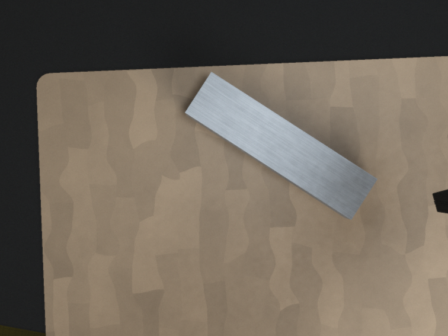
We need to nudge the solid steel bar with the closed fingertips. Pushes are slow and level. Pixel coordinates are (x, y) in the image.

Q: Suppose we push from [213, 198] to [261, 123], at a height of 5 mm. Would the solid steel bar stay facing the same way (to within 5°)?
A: No
